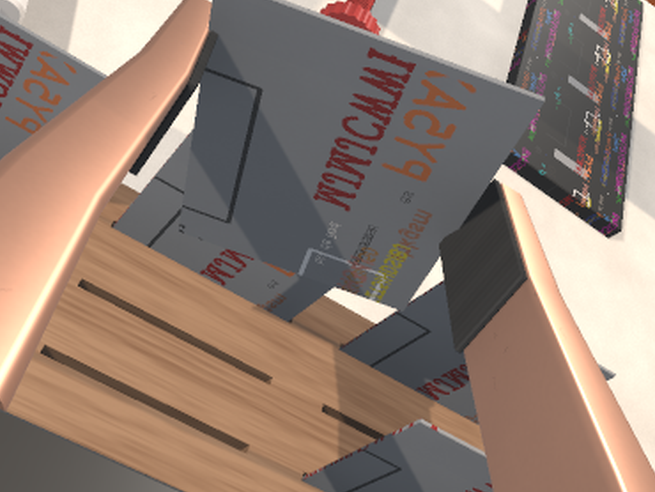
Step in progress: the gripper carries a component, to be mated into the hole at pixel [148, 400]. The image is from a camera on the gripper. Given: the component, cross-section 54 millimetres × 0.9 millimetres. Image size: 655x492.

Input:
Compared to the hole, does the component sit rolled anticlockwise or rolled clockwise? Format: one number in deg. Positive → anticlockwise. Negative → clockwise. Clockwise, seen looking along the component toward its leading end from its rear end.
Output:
+1

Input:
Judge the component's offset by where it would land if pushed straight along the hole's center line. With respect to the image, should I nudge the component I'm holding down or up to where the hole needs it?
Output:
down

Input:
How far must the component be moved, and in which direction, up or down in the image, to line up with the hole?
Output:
19.4 mm down

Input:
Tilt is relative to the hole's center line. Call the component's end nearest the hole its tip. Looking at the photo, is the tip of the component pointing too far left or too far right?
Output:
It's pointing too far right.

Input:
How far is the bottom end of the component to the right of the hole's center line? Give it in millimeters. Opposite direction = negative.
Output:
+13.6

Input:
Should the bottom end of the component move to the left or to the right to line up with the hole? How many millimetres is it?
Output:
left, 13.6 mm

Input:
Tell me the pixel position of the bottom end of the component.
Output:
[291, 270]

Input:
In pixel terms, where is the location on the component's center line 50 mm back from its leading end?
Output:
[335, 157]

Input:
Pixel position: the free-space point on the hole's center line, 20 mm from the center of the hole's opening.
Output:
[181, 374]

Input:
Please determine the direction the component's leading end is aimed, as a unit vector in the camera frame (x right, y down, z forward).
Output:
[-0.26, 0.60, 0.76]

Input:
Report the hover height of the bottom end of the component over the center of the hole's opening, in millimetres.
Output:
43.3 mm

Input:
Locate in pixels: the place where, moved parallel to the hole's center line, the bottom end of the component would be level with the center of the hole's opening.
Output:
[213, 334]

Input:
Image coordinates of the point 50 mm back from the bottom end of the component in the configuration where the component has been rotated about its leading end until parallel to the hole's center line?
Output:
[414, 170]
